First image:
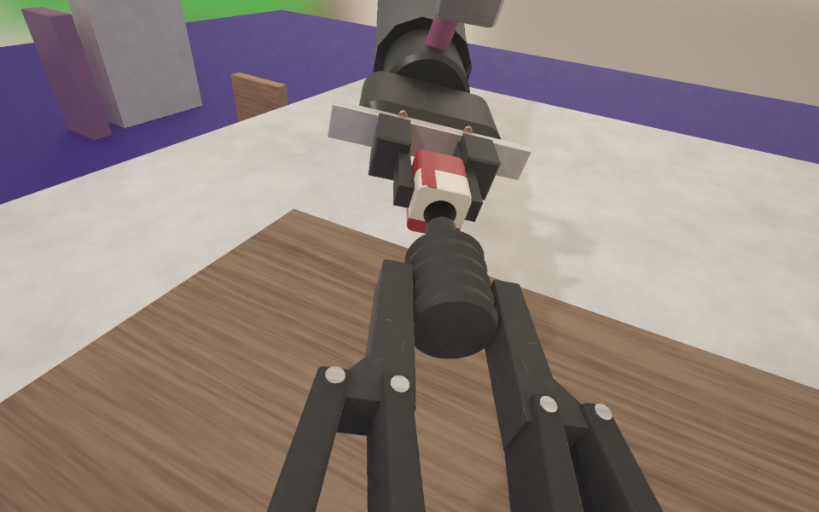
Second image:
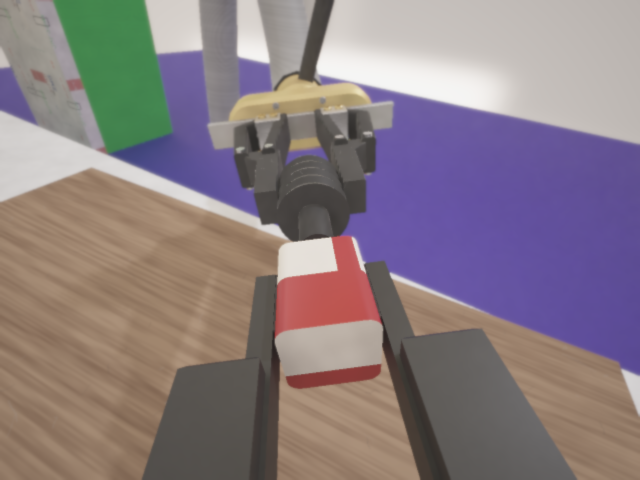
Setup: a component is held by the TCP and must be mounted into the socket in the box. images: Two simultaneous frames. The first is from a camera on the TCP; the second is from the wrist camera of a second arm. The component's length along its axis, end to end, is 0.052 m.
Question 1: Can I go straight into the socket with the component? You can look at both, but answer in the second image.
Yes. It's lined up and straight, so guide it straight in.
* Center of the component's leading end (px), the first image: (440, 228)
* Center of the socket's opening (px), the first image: (439, 214)
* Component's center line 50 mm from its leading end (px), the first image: (452, 327)
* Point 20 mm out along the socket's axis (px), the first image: (443, 245)
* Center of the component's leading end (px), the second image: (317, 247)
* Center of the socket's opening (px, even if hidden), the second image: (318, 269)
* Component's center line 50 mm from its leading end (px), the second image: (309, 183)
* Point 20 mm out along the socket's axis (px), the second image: (314, 232)
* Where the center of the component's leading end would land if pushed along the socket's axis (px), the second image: (320, 268)
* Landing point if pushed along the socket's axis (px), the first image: (438, 213)
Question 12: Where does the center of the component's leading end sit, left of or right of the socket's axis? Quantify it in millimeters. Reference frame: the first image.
0 mm
